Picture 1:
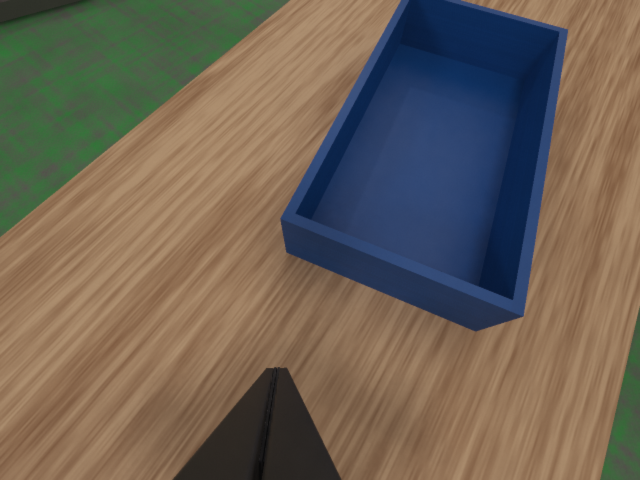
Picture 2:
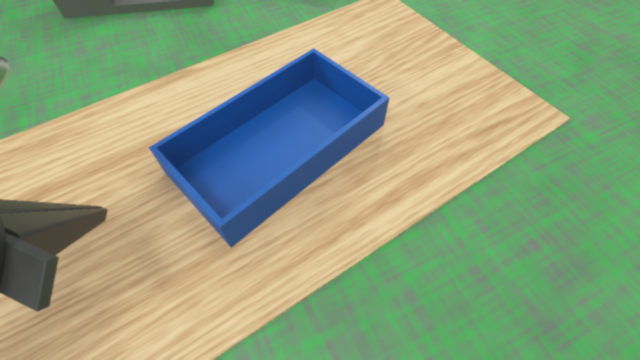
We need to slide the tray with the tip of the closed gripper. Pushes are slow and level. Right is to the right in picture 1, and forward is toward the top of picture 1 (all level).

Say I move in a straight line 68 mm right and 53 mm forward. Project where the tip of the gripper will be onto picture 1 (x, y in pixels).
(461, 226)

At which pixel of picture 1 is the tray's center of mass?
(433, 140)

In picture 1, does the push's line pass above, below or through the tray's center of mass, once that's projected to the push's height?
Below it

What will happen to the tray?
It slides, and turns counterclockwise by about 10° (seen from above).

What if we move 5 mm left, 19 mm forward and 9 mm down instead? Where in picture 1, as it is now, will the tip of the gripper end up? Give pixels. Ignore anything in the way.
(267, 321)
